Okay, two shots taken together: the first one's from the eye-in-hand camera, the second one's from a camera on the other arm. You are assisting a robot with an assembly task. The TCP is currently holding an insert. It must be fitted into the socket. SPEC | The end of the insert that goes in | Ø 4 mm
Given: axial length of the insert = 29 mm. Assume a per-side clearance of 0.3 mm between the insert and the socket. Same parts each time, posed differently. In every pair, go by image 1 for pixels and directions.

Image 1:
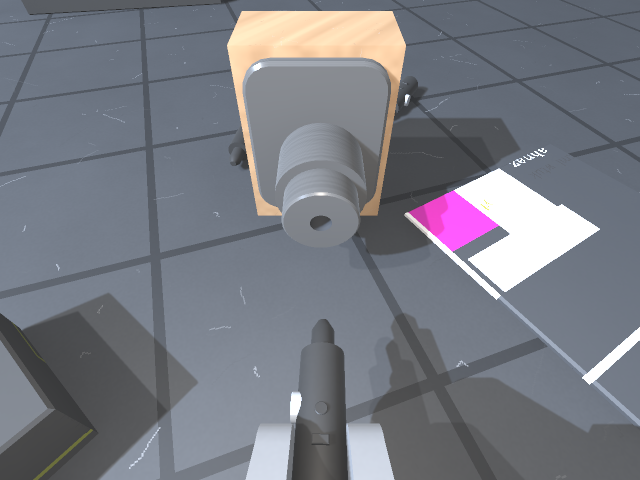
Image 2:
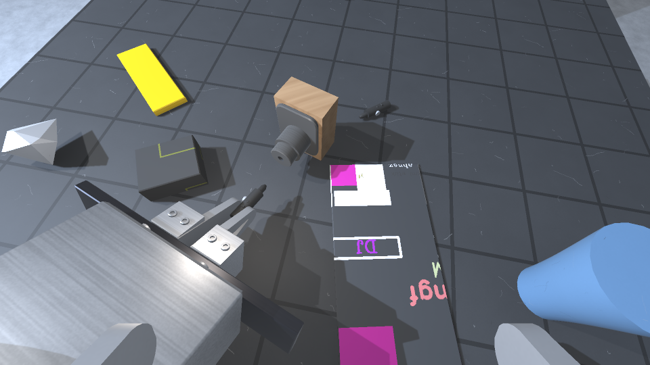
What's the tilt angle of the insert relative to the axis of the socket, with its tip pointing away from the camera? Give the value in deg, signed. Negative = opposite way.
9
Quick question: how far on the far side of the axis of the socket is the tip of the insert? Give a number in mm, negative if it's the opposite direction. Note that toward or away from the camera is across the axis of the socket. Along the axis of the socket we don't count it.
6

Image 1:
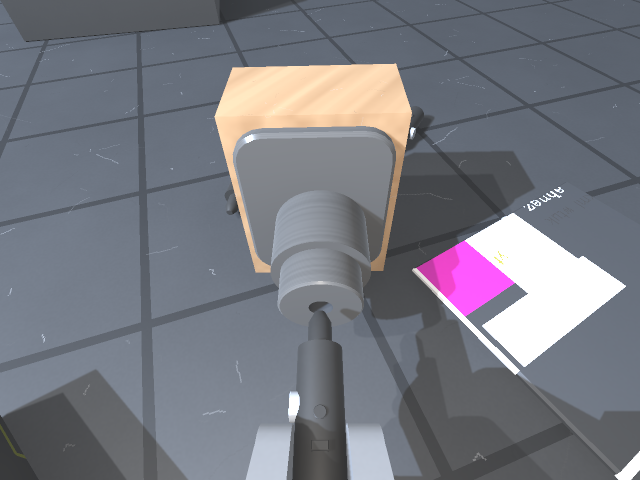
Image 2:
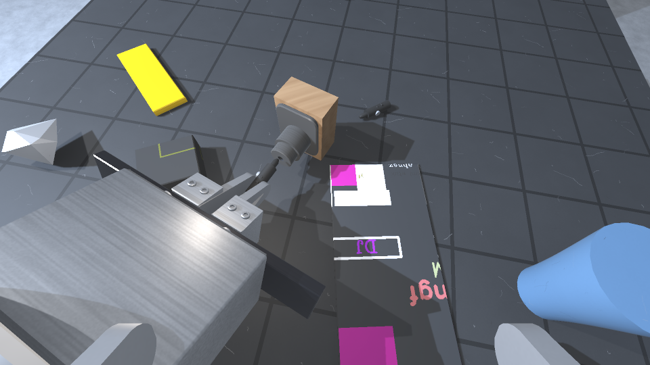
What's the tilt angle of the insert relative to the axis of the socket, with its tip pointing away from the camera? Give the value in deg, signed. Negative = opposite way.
0
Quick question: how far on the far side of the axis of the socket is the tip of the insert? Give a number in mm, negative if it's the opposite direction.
-3
